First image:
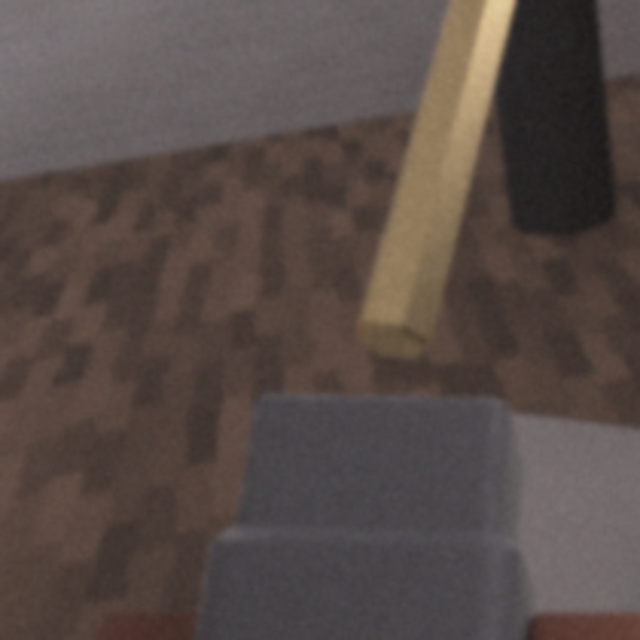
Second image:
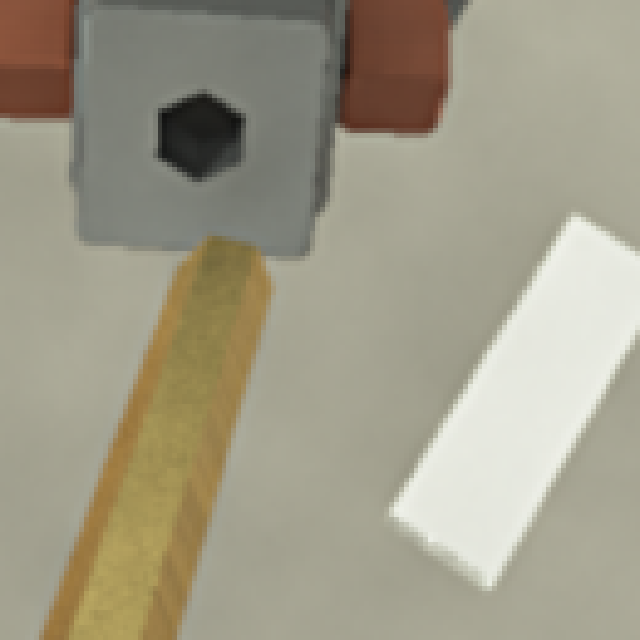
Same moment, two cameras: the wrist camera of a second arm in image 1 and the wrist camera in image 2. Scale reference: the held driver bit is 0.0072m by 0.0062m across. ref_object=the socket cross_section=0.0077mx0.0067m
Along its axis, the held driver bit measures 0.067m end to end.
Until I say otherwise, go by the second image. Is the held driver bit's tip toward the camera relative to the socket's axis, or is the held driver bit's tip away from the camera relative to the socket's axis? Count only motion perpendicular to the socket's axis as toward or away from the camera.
away
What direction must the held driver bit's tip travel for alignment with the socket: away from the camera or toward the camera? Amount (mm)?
toward, 6.6 mm
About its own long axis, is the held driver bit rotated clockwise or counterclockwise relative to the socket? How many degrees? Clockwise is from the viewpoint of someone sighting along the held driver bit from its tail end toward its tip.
counterclockwise, 23 degrees
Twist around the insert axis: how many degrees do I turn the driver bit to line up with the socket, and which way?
23°, clockwise
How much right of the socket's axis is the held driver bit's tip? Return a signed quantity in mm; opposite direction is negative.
2.9
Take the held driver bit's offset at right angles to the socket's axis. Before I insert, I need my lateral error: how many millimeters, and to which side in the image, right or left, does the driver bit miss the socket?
2.9 mm, right
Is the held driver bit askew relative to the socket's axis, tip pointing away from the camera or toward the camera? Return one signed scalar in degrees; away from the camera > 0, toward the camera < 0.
-6
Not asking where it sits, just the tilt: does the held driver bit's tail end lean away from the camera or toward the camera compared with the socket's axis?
away
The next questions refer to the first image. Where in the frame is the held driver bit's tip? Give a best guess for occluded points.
x=390, y=343
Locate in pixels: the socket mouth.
x=399, y=432
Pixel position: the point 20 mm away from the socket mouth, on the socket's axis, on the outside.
x=422, y=207
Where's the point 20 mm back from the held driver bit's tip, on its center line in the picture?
x=439, y=158
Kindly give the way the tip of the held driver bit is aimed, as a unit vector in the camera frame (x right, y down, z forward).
[-0.15, 0.80, -0.58]
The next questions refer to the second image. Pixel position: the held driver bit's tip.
x=226, y=273
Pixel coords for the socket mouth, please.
x=200, y=136
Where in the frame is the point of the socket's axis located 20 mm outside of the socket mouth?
x=187, y=244
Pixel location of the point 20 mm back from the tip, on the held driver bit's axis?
x=176, y=431
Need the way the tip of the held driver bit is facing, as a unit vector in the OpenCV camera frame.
[0.11, -0.38, 0.92]
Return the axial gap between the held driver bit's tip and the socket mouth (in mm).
9.8 mm
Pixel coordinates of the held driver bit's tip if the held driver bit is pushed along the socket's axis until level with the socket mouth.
x=230, y=219
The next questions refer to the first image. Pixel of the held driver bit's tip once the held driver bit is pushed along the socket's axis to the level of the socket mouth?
x=378, y=454
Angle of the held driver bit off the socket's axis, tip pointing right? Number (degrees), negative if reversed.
-8
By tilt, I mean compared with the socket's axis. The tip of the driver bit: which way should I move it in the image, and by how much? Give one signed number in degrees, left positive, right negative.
-8°
